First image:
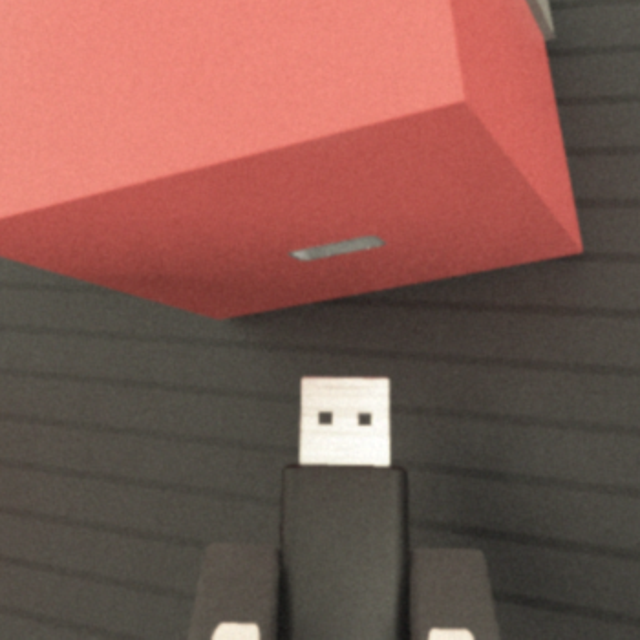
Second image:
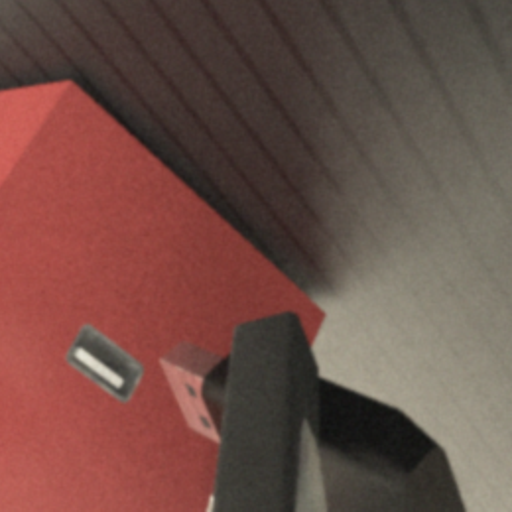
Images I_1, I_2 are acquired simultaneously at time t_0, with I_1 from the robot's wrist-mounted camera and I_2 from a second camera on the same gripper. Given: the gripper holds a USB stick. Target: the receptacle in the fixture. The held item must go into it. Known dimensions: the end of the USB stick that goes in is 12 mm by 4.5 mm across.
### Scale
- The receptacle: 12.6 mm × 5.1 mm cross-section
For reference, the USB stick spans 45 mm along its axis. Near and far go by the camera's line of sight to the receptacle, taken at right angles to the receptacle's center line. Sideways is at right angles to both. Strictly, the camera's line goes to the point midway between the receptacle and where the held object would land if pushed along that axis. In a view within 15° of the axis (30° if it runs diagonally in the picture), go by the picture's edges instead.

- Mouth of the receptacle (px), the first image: (336, 248)
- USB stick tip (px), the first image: (345, 380)
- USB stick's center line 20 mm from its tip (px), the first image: (344, 532)
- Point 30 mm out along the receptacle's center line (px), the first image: (358, 461)
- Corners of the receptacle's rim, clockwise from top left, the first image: (290, 253), (371, 236), (383, 244), (304, 260)
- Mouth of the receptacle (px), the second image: (105, 363)
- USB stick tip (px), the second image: (185, 383)
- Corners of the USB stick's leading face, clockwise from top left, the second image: (158, 359), (182, 338), (212, 406), (189, 427)
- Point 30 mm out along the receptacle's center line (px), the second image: (235, 390)
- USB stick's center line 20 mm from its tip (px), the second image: (281, 429)
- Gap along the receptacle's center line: 19.1 mm
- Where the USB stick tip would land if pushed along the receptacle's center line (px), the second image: (108, 367)
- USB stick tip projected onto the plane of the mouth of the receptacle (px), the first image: (332, 249)

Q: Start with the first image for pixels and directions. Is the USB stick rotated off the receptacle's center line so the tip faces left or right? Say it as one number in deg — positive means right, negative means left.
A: +6.2

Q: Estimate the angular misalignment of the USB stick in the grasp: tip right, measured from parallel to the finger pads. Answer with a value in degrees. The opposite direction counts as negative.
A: 0.0

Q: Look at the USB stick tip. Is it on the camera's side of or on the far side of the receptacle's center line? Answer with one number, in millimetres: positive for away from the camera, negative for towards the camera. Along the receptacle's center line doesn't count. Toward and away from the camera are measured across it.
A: 0.0

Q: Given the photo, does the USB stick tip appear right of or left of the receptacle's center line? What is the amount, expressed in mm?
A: 0.7 mm left

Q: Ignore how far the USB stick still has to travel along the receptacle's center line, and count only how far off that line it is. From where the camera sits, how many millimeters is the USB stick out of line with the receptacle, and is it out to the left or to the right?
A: 0.7 mm, to the left

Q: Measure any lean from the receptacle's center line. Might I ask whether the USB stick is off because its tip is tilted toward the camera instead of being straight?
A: No

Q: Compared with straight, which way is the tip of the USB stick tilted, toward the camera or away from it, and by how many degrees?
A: Away from the camera, 6.1°

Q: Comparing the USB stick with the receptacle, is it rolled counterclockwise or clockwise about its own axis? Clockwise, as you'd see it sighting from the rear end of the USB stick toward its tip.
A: Clockwise

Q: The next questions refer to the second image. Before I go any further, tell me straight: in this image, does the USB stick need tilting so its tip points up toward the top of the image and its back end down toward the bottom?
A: No

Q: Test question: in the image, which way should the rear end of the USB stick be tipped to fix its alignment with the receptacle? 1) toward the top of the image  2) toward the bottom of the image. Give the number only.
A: 1
